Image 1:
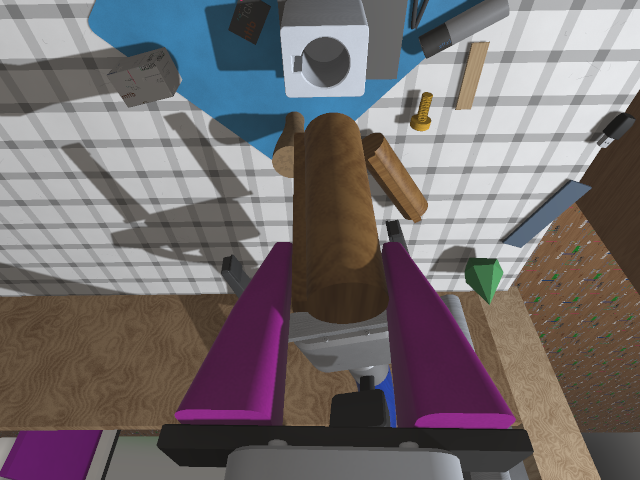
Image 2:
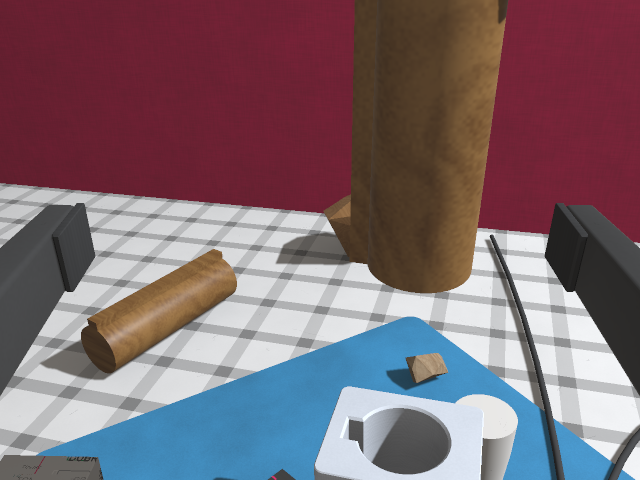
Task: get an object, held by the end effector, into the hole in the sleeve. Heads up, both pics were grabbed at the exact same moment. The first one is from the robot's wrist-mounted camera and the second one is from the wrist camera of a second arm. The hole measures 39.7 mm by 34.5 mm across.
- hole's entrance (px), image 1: [324, 64]
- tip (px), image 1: [332, 137]
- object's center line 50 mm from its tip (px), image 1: [337, 199]
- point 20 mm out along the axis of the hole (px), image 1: [325, 76]
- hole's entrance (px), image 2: [402, 437]
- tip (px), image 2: [418, 264]
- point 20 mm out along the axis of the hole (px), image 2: [405, 396]
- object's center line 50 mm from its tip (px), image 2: [432, 107]
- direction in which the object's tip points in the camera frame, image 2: [0.01, 0.87, 0.49]
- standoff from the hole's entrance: 79.9 mm
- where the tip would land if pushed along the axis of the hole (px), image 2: [408, 453]
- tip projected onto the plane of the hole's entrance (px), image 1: [329, 75]

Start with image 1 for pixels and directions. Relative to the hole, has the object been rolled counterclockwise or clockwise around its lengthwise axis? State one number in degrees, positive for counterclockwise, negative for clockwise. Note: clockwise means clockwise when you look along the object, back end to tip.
0

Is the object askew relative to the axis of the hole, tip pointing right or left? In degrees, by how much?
left, 2°

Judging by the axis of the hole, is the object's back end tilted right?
yes

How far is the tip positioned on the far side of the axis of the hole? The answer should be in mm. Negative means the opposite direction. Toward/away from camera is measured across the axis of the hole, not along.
7.9

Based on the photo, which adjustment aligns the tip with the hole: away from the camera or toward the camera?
toward

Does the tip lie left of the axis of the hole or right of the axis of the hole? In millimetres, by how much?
right, 2.8 mm

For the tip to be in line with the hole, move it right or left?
left

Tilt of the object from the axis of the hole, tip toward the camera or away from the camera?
toward
